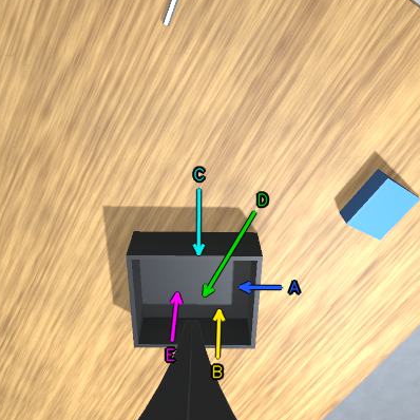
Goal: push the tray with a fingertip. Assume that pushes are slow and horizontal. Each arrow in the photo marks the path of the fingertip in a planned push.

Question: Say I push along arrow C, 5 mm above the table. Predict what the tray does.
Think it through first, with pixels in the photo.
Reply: The push goes from (199, 189) to (198, 253).
In the photo, it goes mostly down.
The center of mass is at (195, 287). Projected to the push's height, it's at (195, 280).
The push's line passes through the center of mass.
Pushing down, through the center of mass, slides it with almost no turn.
Answer: It slides along with almost no turn.
